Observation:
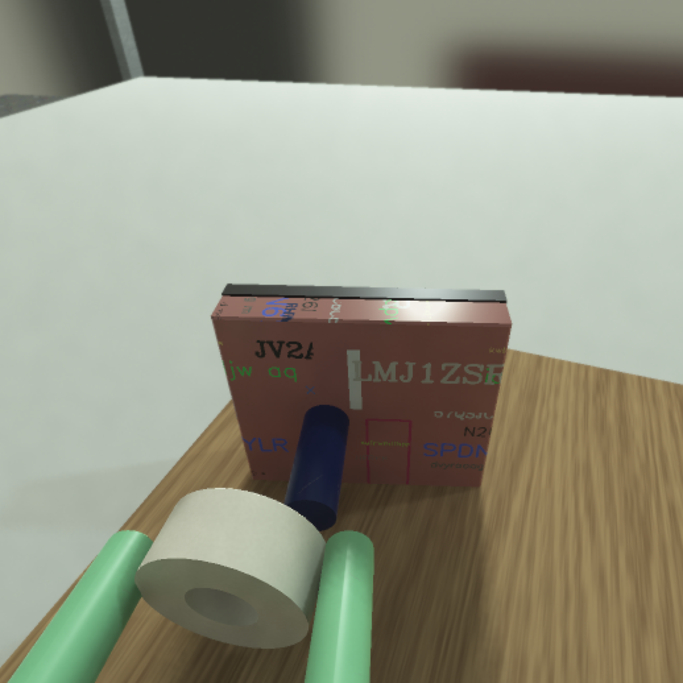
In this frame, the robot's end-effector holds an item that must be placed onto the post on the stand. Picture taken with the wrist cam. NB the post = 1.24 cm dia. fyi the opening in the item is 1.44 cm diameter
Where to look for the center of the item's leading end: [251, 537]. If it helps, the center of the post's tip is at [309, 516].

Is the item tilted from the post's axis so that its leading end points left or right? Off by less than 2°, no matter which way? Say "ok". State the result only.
right

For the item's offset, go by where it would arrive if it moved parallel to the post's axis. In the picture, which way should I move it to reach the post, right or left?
right

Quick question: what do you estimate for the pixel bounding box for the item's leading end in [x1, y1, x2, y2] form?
[174, 487, 328, 579]

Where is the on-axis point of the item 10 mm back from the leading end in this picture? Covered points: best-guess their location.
[231, 584]

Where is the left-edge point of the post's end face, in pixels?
[281, 511]

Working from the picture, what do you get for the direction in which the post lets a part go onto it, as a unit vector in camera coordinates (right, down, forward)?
[0.03, -0.59, 0.81]

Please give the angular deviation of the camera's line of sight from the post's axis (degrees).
58°

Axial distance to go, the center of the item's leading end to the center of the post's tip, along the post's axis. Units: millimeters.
6.7 mm

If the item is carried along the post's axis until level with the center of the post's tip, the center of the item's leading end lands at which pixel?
[258, 509]

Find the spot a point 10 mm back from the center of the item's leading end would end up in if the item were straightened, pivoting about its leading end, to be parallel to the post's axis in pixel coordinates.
[237, 585]
